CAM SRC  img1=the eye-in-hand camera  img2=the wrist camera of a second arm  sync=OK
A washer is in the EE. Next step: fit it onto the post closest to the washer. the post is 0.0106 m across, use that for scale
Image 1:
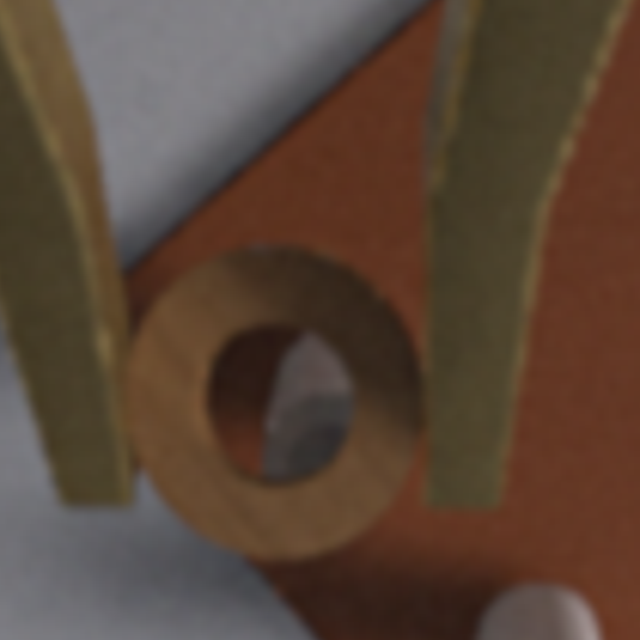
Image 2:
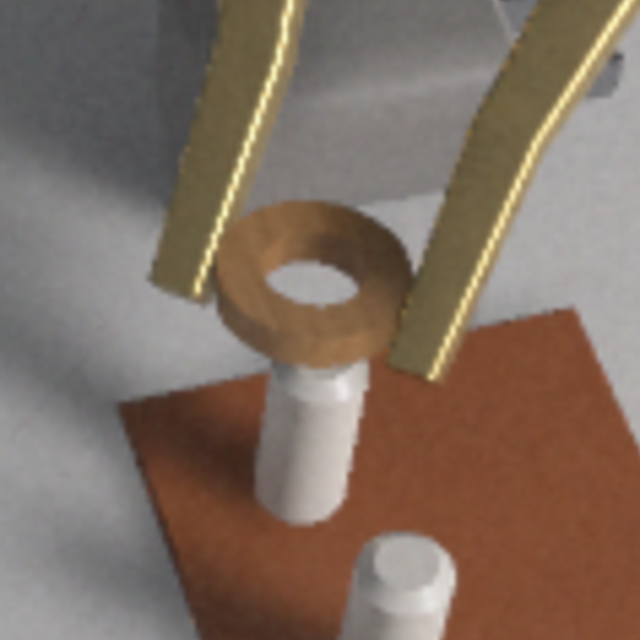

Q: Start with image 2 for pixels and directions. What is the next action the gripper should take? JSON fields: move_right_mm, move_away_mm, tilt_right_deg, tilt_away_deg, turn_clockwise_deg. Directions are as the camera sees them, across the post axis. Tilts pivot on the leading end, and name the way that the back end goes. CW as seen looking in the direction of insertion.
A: {"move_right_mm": 2.3, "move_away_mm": -6.2, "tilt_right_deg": 1, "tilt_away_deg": -7, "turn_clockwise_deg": 0}
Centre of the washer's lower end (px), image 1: (280, 398)
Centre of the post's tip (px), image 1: (330, 469)
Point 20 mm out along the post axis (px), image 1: (321, 548)
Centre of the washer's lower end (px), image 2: (310, 299)
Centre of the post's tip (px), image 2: (322, 354)
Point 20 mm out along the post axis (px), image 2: (342, 236)
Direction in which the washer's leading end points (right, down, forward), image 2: [-0.04, 0.61, 0.79]
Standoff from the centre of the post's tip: 1.4 mm
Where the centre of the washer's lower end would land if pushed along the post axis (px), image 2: (309, 307)
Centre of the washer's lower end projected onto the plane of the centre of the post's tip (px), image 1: (281, 394)

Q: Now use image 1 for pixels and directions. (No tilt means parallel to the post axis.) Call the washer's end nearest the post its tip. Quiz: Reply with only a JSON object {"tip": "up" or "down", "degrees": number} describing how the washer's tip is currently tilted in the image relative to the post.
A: {"tip": "down", "degrees": 7}

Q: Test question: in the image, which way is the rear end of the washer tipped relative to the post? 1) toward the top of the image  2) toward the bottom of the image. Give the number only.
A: 1
